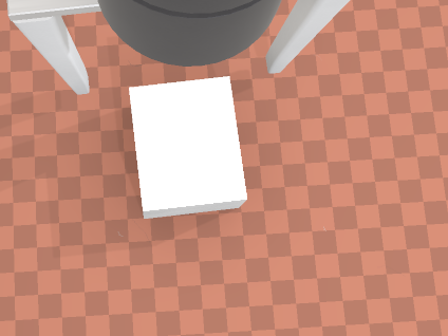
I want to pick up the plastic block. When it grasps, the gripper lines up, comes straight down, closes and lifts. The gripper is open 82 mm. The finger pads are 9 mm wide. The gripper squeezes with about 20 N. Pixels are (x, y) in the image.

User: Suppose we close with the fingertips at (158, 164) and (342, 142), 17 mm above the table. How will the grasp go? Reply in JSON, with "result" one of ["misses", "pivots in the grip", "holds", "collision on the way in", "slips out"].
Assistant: {"result": "collision on the way in"}
